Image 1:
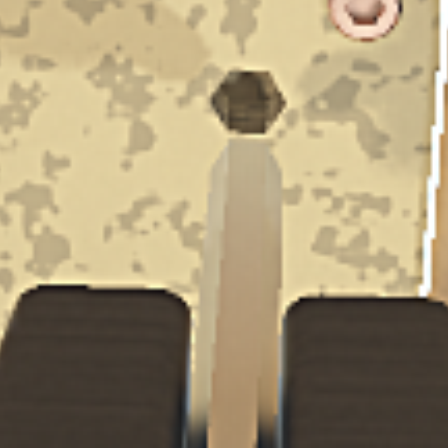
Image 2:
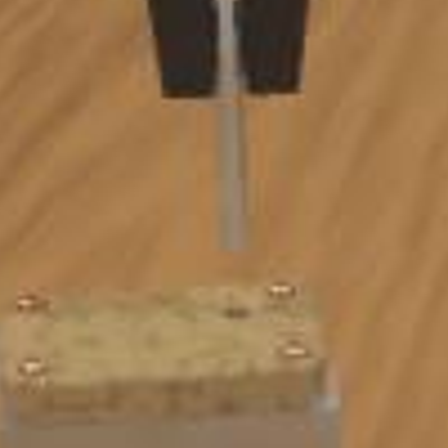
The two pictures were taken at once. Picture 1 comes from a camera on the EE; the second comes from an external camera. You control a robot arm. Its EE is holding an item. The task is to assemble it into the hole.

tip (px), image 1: (246, 168)
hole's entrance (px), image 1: (248, 102)
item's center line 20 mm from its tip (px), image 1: (238, 321)
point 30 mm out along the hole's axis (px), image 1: (238, 313)
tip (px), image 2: (235, 249)
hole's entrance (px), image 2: (237, 312)
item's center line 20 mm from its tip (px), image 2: (230, 133)
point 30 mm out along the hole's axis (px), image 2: (230, 138)
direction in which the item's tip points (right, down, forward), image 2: [0.01, 0.91, 0.41]
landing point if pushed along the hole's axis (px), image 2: (238, 312)
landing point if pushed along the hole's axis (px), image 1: (249, 101)
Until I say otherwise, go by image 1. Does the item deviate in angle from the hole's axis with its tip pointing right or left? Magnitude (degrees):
0°
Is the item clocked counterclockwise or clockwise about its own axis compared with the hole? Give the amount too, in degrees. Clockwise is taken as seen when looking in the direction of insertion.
0°
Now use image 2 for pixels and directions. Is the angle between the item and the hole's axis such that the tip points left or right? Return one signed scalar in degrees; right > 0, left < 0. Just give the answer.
0
